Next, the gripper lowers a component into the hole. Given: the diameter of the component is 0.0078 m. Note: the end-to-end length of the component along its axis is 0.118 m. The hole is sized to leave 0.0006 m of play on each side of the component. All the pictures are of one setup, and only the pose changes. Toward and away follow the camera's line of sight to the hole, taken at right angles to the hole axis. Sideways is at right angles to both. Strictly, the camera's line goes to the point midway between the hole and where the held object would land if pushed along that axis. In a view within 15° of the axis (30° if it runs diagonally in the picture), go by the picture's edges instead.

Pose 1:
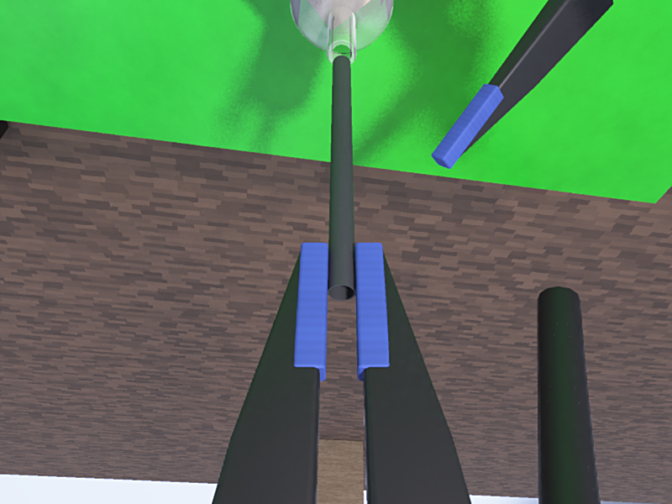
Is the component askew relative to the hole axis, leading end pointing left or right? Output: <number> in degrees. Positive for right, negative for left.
0
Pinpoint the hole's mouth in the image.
(341, 54)
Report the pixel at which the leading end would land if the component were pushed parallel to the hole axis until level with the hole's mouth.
(341, 54)

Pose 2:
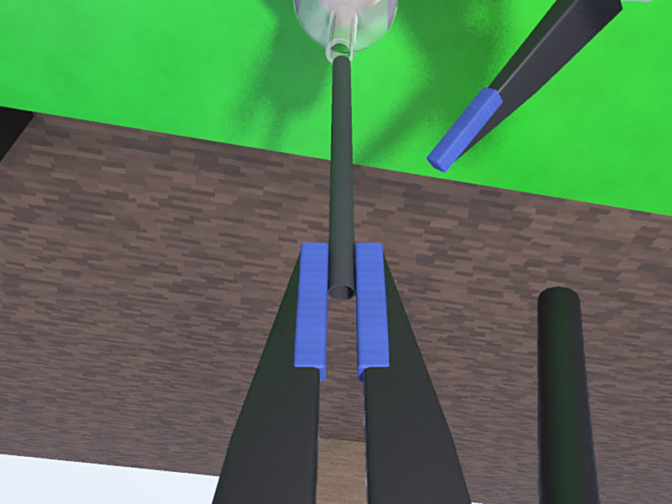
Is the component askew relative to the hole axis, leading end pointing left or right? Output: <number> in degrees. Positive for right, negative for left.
-3
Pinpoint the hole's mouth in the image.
(339, 53)
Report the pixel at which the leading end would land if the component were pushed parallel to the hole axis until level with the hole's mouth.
(342, 56)

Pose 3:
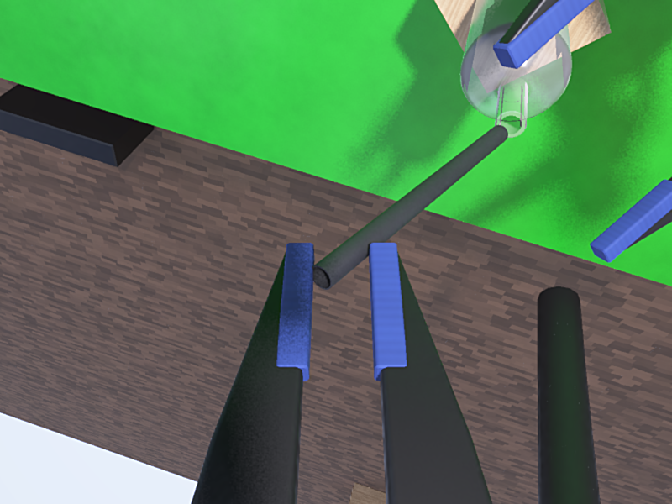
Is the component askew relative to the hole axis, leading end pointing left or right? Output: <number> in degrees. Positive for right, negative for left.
21
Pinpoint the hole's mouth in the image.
(510, 125)
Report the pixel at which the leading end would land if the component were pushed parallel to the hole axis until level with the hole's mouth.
(499, 129)

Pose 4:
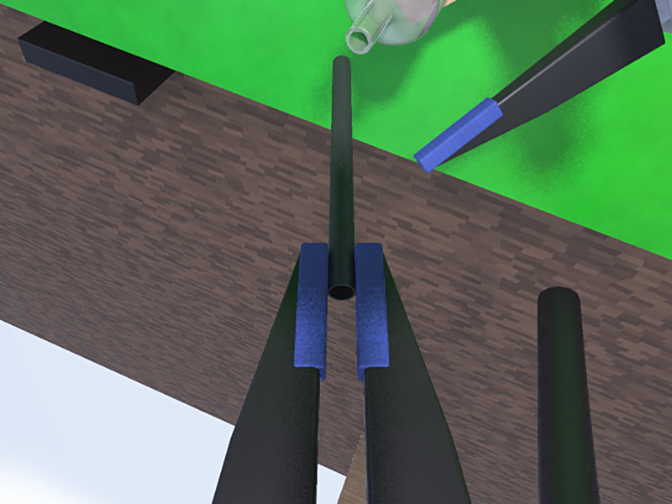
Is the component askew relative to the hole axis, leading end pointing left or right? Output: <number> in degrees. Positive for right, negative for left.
-18
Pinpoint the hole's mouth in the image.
(358, 41)
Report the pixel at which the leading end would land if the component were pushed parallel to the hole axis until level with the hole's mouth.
(358, 40)

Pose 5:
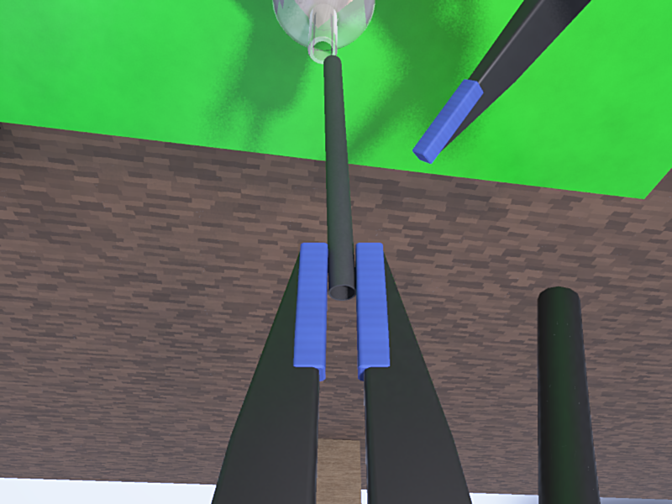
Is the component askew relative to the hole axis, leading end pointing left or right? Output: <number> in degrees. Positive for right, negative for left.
-1
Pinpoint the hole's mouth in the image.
(322, 51)
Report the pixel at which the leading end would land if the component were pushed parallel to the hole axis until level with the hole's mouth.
(332, 50)

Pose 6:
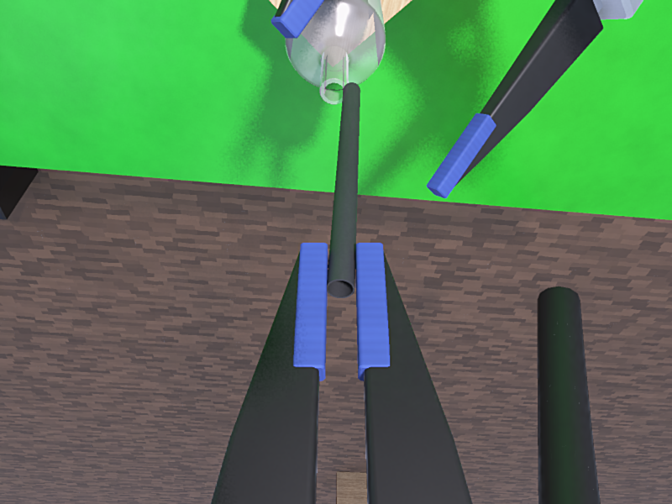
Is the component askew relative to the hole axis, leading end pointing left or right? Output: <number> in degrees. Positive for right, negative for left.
2
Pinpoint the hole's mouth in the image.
(334, 92)
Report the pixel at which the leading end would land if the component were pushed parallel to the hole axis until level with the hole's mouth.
(351, 90)
